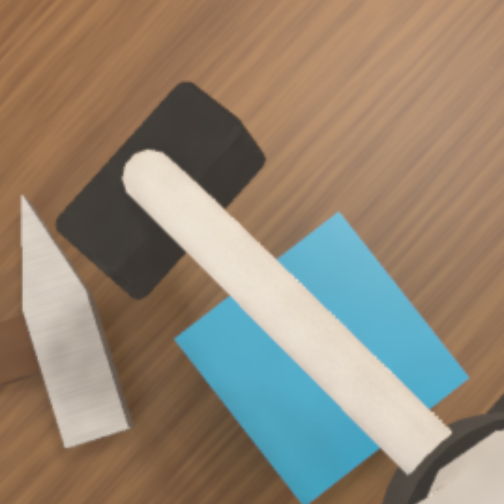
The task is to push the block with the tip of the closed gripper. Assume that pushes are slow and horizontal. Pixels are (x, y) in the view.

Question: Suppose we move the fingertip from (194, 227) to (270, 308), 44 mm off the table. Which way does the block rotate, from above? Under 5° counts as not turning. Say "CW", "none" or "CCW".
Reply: none
